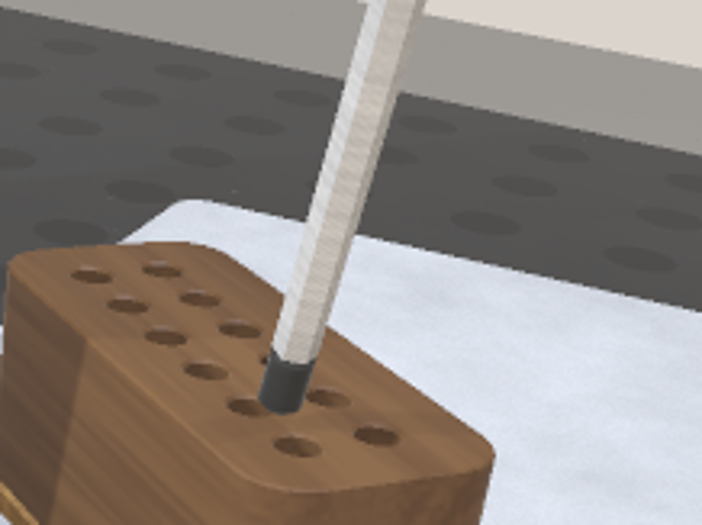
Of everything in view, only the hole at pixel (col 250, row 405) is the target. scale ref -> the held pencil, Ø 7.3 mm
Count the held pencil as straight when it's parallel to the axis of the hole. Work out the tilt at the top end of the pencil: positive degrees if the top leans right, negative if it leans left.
+6°
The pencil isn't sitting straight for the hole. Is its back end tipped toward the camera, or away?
Toward
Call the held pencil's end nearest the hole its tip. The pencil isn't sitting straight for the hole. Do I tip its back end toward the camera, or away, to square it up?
Away
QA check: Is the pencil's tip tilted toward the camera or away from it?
The tip is tilted 16° away from the camera.
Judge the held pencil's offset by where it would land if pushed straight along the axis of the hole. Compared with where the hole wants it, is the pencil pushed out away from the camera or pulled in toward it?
Pulled in
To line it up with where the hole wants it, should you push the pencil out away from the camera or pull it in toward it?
Push out
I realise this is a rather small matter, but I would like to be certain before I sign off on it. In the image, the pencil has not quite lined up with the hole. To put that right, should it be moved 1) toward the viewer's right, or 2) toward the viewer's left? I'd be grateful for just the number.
2
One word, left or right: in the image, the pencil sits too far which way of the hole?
right
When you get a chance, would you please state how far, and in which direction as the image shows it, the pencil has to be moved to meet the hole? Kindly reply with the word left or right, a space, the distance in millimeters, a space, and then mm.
left 4.4 mm
